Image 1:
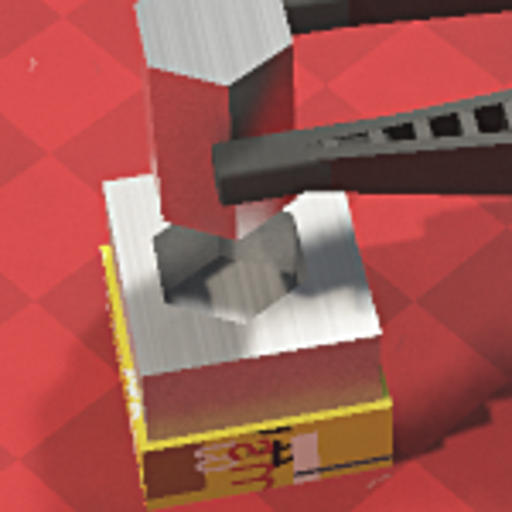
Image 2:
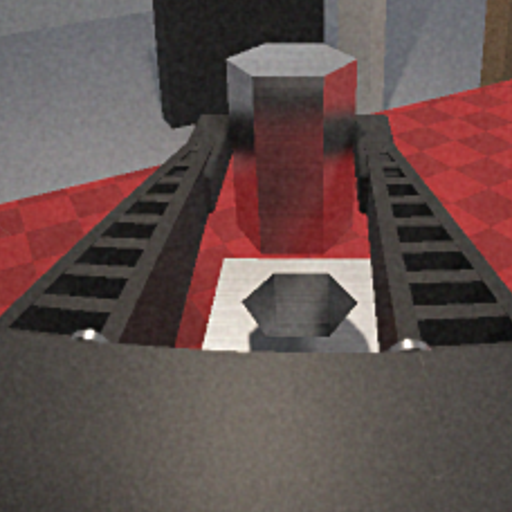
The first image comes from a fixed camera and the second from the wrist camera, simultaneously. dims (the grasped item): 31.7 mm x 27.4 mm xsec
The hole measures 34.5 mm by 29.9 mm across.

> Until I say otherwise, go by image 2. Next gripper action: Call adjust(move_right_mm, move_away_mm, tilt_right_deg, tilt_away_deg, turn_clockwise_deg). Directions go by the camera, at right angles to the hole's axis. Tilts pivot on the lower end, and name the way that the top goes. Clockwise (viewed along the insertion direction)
adjust(0.7, -0.3, 0, 0, 0)
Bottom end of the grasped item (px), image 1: (223, 179)
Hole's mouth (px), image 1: (230, 257)
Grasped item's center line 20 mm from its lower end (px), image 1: (219, 114)
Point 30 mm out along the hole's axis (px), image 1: (223, 166)
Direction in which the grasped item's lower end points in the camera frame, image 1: [-0.03, 0.66, 0.75]
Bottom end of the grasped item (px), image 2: (294, 226)
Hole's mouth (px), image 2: (299, 302)
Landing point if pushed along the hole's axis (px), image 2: (297, 302)
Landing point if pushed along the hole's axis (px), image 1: (229, 260)
